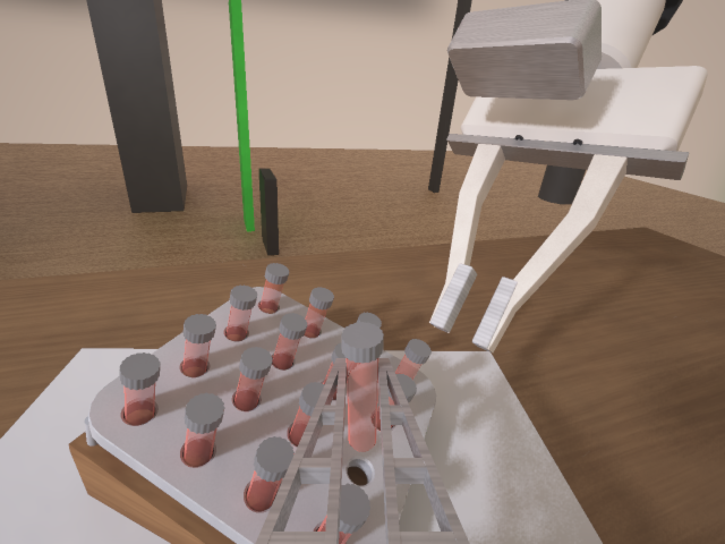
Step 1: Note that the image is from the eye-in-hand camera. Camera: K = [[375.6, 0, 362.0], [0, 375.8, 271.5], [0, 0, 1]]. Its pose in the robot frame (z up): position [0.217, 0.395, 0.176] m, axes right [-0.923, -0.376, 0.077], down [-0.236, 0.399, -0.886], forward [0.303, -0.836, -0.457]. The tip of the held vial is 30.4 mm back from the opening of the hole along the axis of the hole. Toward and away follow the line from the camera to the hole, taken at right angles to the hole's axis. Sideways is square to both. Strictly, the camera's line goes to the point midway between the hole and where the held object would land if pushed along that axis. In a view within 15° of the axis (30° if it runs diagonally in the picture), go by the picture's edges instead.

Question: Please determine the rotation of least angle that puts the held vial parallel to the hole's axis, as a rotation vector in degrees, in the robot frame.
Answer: [3, -18, 1]

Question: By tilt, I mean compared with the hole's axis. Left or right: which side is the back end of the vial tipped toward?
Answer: Left

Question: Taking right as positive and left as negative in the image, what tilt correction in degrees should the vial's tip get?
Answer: -18.0°

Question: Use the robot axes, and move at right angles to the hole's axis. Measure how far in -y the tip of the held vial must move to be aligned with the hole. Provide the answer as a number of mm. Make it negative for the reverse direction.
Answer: 9.3

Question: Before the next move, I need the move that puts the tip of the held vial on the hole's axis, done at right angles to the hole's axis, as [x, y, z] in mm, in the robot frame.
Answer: [-5.7, -9.3, -1.5]

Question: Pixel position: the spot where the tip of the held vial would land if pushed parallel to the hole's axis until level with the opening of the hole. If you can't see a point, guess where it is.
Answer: (339, 482)

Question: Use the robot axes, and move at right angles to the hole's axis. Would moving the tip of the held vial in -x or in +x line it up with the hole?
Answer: -x

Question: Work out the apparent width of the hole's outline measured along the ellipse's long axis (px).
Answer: 28 px

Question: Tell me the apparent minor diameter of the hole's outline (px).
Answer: 23 px

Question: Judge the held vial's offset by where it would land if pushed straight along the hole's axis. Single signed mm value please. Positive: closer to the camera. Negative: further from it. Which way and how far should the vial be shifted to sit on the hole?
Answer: -9.7

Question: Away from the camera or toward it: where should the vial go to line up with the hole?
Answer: Away from it

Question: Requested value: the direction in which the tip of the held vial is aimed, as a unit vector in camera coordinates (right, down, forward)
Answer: [0.00, 0.87, 0.49]

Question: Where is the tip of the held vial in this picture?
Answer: (362, 440)

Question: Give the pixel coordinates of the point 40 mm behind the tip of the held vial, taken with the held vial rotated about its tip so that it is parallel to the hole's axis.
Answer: (402, 368)
